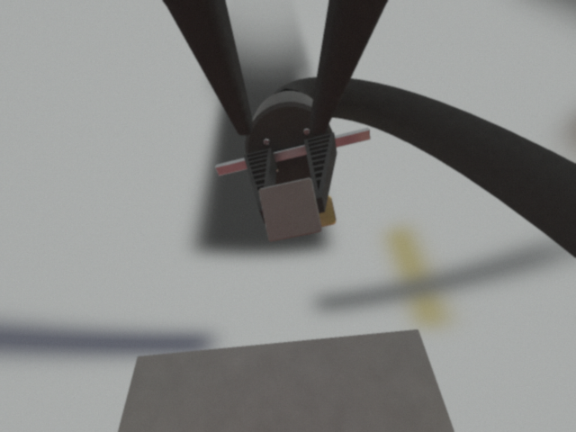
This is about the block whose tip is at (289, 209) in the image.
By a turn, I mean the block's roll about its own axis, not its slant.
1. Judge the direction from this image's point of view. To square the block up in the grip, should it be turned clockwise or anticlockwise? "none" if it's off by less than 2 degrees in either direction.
none
